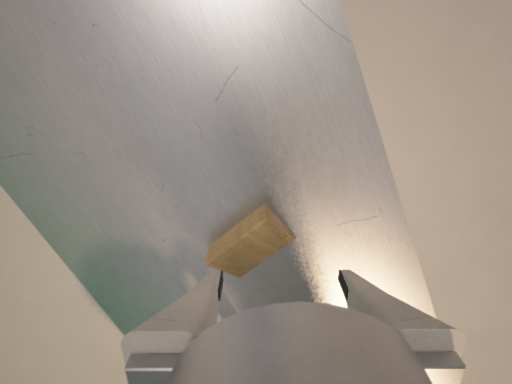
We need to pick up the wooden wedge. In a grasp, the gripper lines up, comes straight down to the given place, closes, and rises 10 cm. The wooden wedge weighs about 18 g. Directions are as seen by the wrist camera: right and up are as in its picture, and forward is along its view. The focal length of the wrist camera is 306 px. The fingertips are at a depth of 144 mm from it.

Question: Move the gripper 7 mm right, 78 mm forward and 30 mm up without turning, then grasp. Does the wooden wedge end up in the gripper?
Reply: No

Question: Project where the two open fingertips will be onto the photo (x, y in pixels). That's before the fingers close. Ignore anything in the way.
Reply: (243, 204) and (318, 204)

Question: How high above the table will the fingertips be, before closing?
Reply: 5 mm

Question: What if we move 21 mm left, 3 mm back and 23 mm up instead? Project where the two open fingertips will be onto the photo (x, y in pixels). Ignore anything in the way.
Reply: (176, 226) and (293, 225)

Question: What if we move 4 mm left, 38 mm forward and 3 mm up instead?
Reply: (223, 252) and (313, 251)

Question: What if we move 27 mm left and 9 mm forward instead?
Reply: (170, 270) and (278, 269)

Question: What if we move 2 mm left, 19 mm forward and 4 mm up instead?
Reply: (223, 258) and (325, 257)

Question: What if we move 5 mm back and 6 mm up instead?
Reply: (221, 265) and (341, 264)

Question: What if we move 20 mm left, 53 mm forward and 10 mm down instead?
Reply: (201, 268) and (285, 268)

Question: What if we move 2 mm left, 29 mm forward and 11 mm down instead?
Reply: (225, 281) and (320, 280)

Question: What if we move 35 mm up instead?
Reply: (223, 201) and (338, 200)
